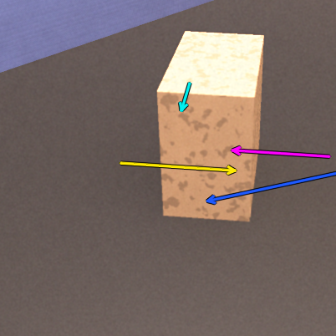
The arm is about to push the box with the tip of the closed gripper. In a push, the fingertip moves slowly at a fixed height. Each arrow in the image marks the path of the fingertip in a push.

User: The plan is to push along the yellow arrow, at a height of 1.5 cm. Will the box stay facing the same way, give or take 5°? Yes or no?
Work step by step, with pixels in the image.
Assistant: The push goes from (121, 163) to (234, 170).
In the image, it goes mostly right.
The center of mass is at (215, 121). Projected to the push's height, it's at (215, 147).
The push's line passes below the center of mass.
Pushing right, below the center of mass, turns it counterclockwise.
Answer: No
